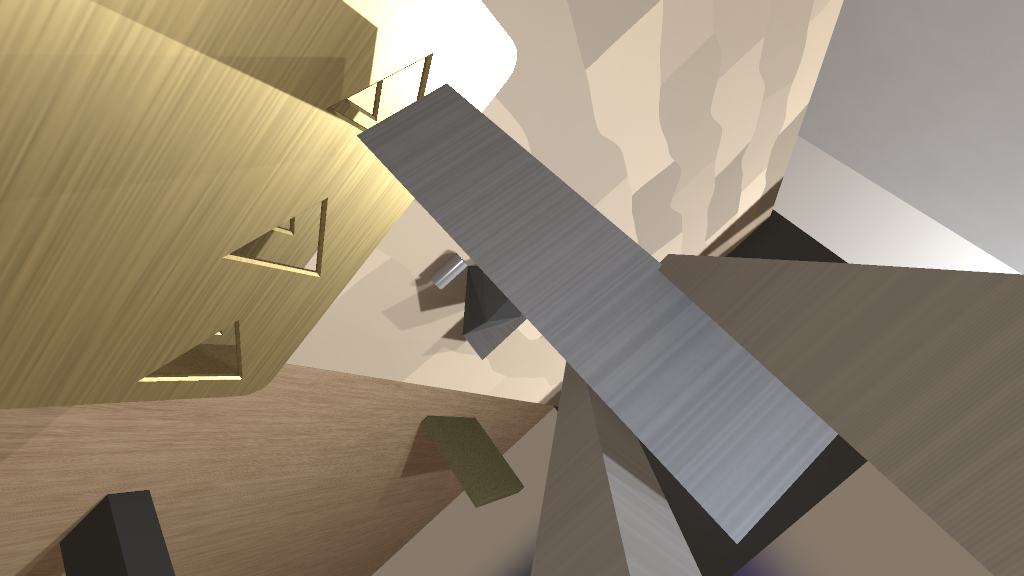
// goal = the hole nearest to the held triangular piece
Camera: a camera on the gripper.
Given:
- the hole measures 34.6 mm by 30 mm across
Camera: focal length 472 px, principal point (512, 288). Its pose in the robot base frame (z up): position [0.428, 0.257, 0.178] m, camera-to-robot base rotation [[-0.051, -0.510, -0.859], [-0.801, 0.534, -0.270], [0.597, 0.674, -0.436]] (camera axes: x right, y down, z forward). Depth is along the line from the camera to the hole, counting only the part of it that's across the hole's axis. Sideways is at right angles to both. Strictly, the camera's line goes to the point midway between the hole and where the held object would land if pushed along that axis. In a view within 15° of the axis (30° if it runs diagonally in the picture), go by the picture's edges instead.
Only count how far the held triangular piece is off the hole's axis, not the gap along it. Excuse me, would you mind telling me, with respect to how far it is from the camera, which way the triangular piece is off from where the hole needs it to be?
Too near the camera

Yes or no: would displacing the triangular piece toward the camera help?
No

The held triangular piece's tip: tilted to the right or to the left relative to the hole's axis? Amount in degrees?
Left, 2°

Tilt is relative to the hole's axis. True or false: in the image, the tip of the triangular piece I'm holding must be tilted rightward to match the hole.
True

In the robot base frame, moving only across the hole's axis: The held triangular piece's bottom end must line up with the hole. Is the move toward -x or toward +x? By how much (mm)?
-x, 2.7 mm

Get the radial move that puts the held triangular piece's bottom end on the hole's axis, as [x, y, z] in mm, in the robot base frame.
[-2.7, -1.7, 0.0]
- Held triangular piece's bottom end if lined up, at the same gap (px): (417, 136)
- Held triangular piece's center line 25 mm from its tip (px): (459, 179)

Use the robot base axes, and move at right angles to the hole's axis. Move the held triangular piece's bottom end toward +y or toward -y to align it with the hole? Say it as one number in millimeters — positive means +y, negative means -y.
-1.7
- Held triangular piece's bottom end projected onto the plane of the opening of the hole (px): (384, 104)

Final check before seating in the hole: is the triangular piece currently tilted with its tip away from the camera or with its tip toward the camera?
It is tilted with its tip 2° toward the camera.

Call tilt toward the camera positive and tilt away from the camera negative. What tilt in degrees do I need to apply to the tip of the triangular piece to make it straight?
-2°
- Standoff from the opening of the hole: 16.5 mm
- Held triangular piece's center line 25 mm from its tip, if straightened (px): (456, 180)
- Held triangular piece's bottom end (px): (411, 132)

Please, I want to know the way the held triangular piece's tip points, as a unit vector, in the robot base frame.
[0.01, 0.04, -1.00]
